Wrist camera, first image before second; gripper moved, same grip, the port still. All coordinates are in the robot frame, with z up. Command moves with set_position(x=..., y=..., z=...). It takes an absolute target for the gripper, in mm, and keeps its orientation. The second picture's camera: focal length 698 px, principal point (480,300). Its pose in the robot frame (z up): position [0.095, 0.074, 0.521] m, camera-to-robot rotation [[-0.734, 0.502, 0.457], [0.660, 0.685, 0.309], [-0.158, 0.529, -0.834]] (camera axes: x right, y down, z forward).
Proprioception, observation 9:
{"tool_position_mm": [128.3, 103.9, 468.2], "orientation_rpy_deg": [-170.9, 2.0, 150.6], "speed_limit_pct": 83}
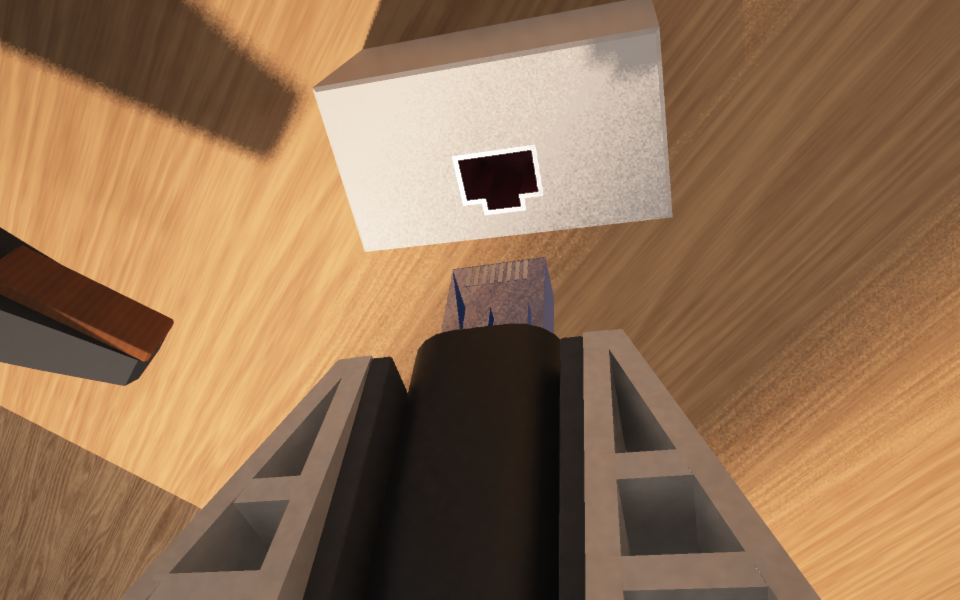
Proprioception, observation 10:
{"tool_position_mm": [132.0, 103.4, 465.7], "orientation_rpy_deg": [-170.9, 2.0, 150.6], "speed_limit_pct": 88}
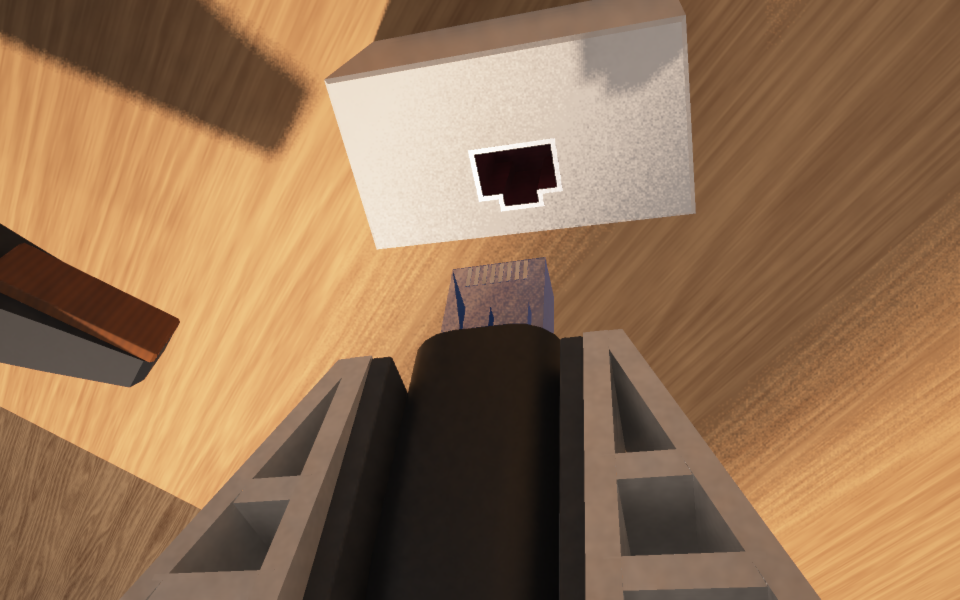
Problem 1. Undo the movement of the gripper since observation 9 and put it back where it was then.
set_position(x=128.3, y=103.9, z=468.2)
